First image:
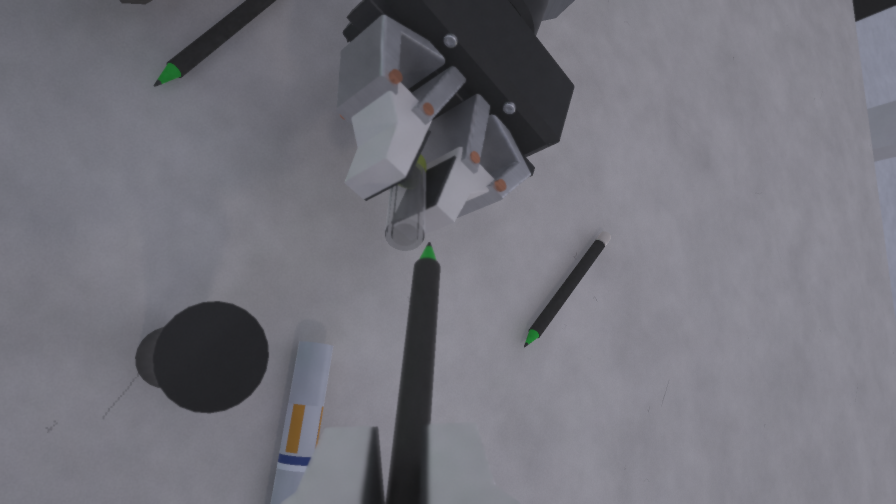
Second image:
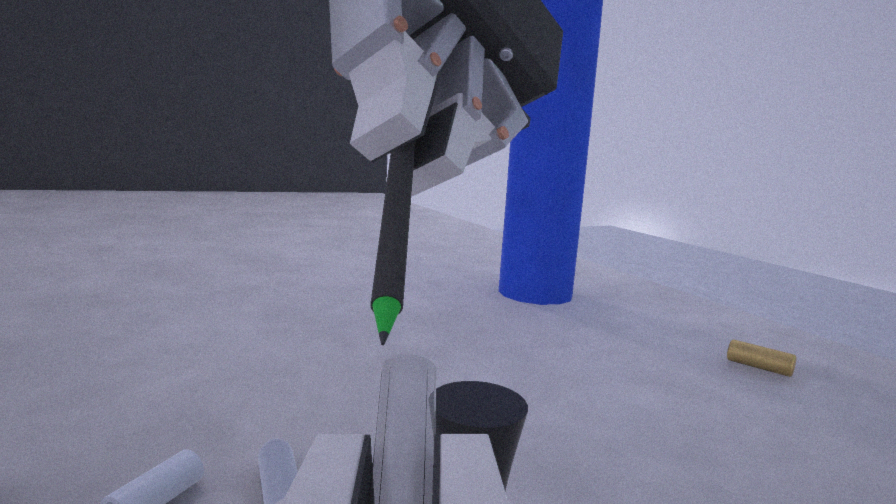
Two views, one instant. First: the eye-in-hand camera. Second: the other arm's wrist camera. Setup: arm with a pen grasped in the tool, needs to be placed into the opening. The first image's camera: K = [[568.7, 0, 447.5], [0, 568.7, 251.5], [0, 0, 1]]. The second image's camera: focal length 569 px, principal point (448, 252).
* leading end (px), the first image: (429, 242)
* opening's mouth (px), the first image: (404, 234)
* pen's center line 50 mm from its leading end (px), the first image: (416, 380)
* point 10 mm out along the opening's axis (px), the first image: (403, 255)
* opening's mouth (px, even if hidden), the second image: (408, 369)
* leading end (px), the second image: (382, 344)
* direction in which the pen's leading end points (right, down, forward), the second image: [0.00, 0.66, -0.75]
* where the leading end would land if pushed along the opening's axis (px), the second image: (381, 356)
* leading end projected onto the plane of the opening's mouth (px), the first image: (429, 236)
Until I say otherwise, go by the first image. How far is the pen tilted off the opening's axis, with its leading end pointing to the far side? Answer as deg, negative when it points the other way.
-3
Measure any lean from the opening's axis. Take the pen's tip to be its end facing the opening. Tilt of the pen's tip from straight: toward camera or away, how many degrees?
Toward, 3°
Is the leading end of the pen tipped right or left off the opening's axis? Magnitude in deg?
right, 3°
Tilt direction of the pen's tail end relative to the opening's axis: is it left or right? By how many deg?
left, 3°
